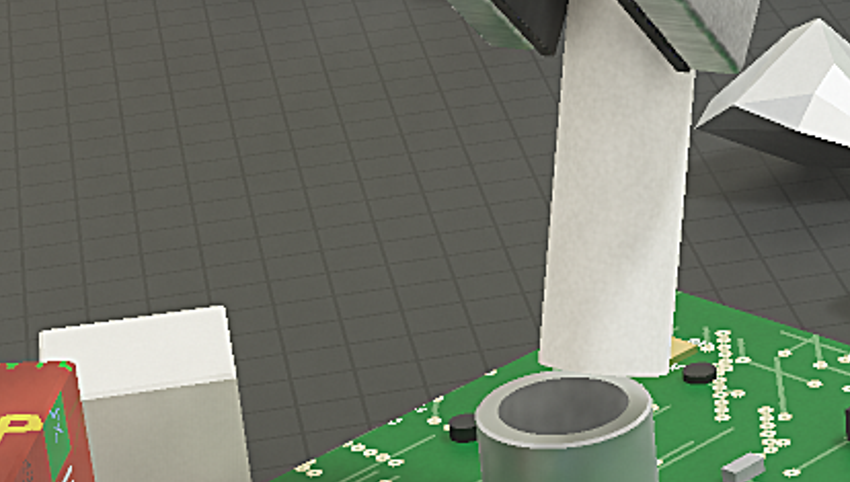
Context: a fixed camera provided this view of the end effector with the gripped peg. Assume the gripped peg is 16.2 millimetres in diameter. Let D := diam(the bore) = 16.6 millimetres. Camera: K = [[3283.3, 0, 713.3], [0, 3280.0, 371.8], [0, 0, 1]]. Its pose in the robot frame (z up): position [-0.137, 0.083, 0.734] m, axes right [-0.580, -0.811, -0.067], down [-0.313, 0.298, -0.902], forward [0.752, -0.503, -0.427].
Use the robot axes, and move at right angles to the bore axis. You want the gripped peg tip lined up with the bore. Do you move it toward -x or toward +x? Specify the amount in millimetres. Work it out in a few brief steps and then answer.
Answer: Move to the right ≈ -5.5 mm, along [-0.52, -0.86, 0.00]
Move further from the camera ≈ 3.0 mm, along [0.86, -0.52, 0.00]
x: -5.5 × -0.52 + 3.0 × 0.86 = 5.4 mm
Answer: 5.4 mm +x
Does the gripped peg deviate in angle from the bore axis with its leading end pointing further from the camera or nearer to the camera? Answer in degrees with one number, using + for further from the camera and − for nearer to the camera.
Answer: -18
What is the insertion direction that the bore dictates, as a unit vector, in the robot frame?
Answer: [0.00, 0.00, -1.00]
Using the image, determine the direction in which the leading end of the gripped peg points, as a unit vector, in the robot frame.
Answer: [-0.17, 0.31, -0.94]
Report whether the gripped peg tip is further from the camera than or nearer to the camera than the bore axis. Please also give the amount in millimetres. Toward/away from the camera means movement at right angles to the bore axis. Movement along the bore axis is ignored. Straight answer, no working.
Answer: 3.0 mm nearer
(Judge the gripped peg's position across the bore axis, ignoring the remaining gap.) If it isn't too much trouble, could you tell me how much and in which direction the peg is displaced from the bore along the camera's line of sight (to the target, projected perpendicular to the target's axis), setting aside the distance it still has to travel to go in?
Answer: 3.0 mm toward the camera
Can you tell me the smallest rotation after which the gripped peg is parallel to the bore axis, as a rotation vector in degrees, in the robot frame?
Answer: [-18, -10, 0]
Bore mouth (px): [563, 405]
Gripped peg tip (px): [603, 366]
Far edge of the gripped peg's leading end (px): [598, 358]
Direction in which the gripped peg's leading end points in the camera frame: [-0.09, 0.99, 0.12]
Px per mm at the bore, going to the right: 8.0
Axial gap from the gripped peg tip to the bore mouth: 6.2 mm
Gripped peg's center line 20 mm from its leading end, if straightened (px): [590, 218]
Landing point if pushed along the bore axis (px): [607, 411]
